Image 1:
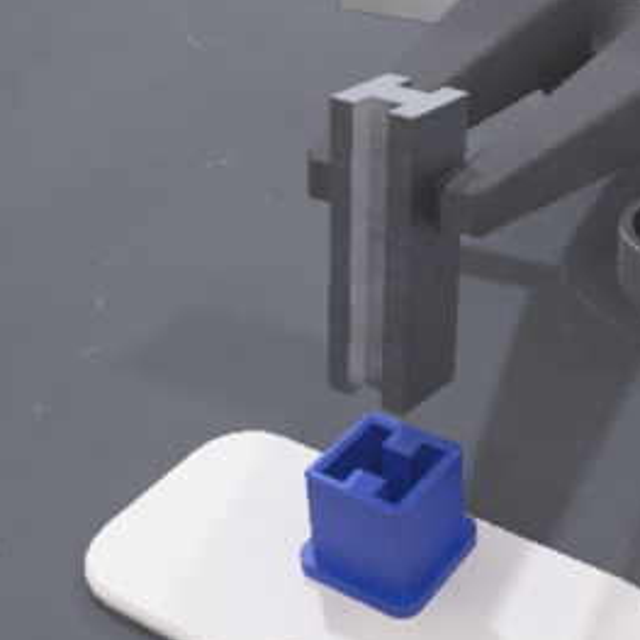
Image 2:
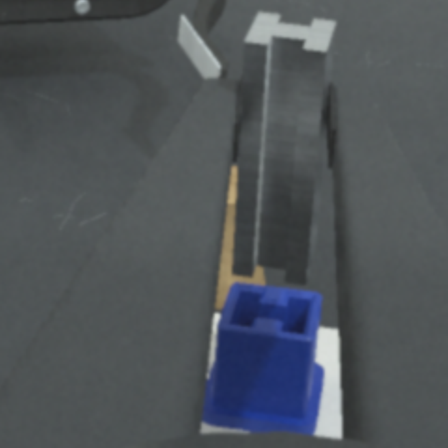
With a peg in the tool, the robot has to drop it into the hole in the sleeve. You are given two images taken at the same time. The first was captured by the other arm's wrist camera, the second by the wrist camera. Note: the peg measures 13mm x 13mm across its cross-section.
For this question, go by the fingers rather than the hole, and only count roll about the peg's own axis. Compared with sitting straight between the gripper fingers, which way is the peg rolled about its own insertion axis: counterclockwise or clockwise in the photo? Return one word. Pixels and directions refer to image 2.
clockwise
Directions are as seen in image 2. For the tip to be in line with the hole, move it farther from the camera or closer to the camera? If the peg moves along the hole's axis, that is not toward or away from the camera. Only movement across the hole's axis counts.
farther
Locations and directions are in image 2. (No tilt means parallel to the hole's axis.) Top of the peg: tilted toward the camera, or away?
Toward
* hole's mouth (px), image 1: (383, 458)
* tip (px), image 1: (391, 382)
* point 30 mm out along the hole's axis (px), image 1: (372, 287)
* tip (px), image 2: (274, 259)
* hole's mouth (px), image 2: (271, 308)
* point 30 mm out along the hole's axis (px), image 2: (284, 155)
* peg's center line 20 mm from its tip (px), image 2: (282, 160)
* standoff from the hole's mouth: 11.6 mm
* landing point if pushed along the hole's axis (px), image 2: (269, 317)
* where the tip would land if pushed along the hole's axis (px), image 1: (395, 445)
